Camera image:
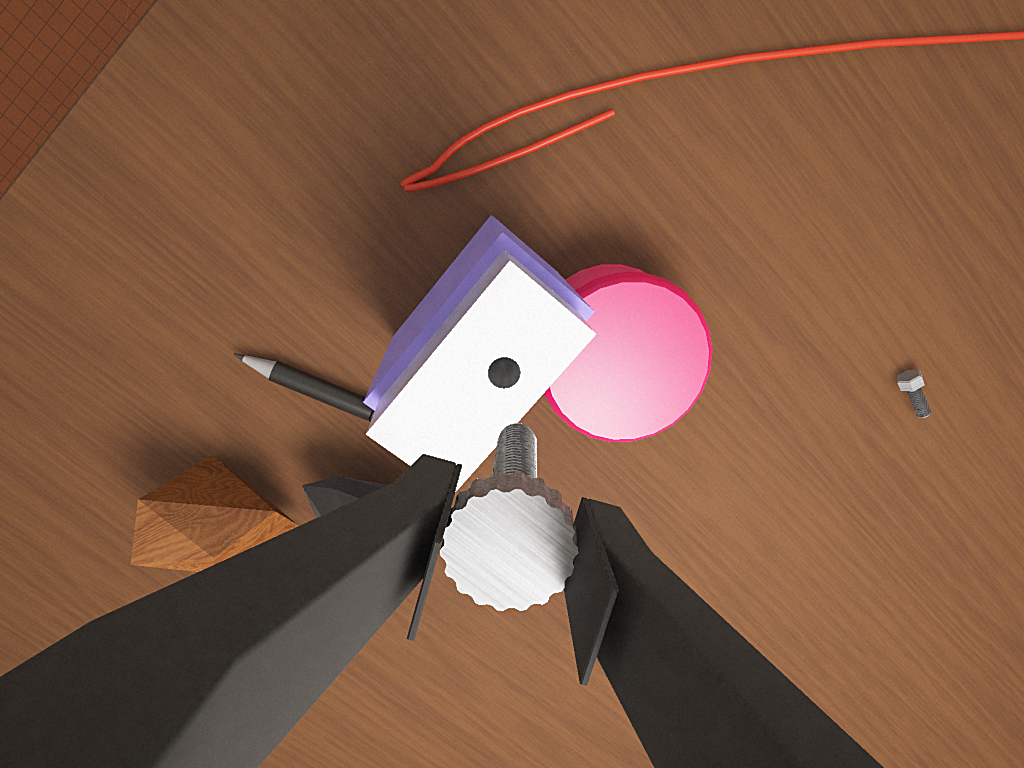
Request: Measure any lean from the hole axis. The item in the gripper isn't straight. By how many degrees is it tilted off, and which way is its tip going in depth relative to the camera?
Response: 3°, tip away from the camera

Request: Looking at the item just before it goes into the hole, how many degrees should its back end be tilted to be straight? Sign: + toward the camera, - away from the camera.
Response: -3°

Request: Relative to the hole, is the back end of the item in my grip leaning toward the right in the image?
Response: No
